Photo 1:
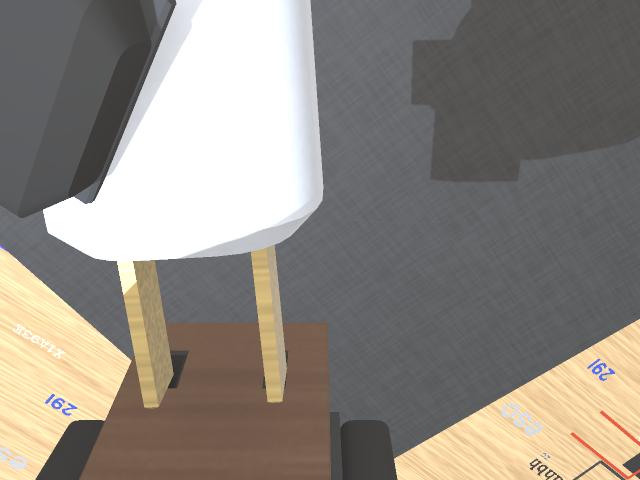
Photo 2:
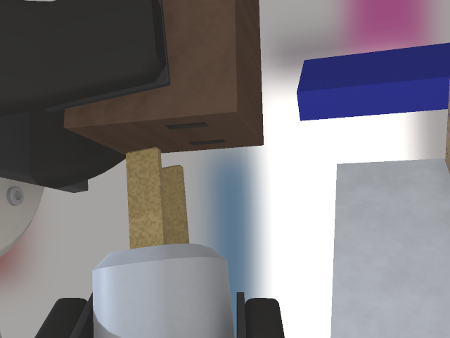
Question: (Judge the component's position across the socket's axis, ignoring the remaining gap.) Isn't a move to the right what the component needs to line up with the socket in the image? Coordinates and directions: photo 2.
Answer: Yes
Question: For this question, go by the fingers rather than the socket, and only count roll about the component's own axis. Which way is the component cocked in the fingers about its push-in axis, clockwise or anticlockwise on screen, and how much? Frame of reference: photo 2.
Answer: anticlockwise, 13.3°
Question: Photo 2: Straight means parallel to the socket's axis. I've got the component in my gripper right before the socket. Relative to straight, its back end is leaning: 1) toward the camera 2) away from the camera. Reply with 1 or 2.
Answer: 1
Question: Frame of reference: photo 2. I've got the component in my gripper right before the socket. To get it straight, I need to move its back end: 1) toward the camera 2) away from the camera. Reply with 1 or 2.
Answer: 2
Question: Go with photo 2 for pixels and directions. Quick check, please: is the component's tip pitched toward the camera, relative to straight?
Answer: No
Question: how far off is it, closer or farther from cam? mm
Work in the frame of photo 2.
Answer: farther, 4.2 mm
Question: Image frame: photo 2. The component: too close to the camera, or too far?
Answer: Too far
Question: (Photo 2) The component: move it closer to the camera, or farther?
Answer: Closer
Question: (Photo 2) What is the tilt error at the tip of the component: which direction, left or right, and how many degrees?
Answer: Left, 4.5°
